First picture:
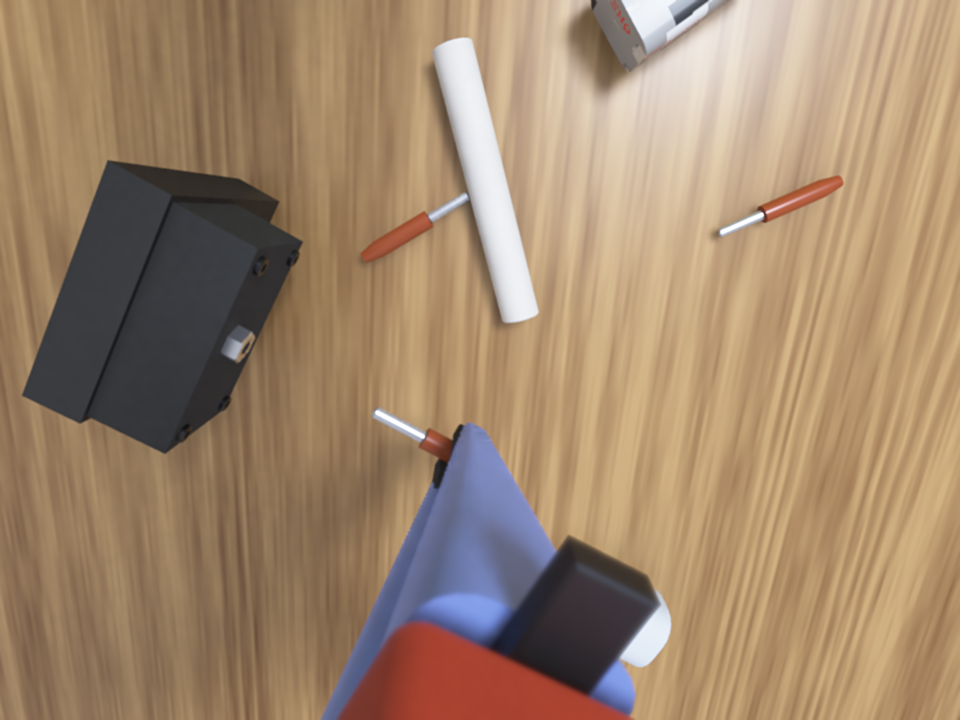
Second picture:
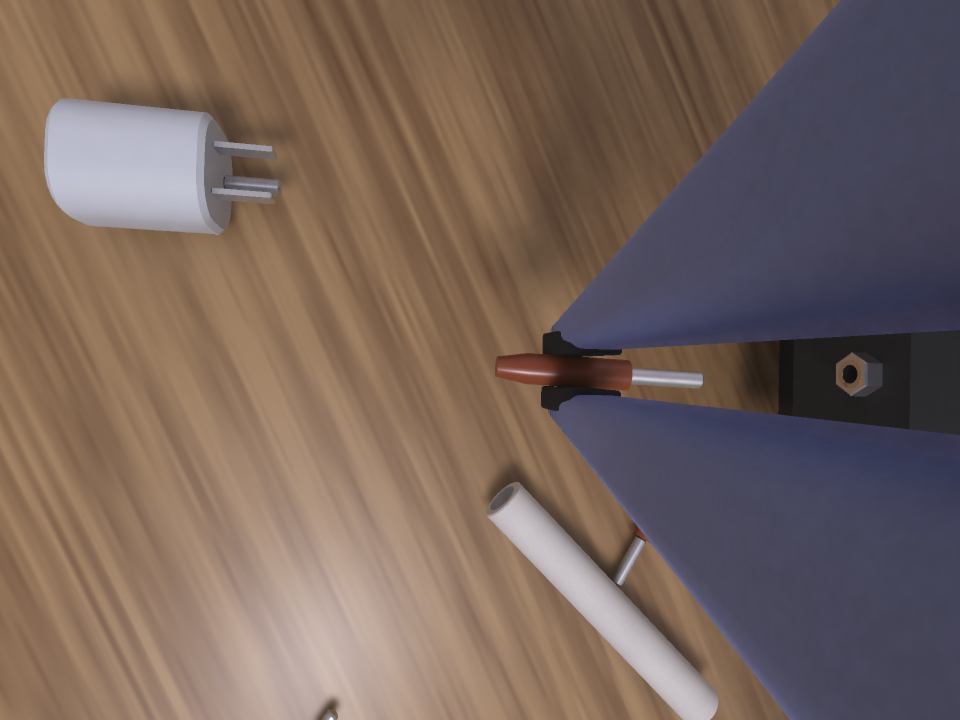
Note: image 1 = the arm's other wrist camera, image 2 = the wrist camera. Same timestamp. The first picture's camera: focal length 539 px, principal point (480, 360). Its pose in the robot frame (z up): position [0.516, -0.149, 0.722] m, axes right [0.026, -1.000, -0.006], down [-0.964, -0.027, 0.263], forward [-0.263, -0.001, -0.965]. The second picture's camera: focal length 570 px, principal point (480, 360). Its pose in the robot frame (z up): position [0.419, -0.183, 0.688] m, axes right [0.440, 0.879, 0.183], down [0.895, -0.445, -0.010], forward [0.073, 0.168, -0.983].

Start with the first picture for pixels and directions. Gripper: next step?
Tilt the grasped connector's back end 5° toward the camera, pivoting on its tip. Move the grasped connector 1.0 mm down in the image and 4.0 mm away from the camera. Then guide it straight in.

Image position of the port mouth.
(245, 348)

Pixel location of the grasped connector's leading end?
(373, 411)

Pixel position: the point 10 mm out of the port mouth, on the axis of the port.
(275, 363)

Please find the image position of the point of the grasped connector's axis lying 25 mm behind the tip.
(443, 447)

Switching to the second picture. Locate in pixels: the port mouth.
(849, 374)

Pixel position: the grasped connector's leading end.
(701, 380)

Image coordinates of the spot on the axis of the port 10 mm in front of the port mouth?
(815, 373)

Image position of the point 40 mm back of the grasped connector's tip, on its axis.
(533, 369)

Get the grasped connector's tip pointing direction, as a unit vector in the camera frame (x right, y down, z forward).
[0.99, 0.07, 0.10]

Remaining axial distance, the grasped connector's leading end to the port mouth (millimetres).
43.3 mm

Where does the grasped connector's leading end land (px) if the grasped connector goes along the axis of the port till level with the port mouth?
(860, 384)

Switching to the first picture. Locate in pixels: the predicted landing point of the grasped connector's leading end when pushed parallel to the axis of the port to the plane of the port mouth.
(244, 343)
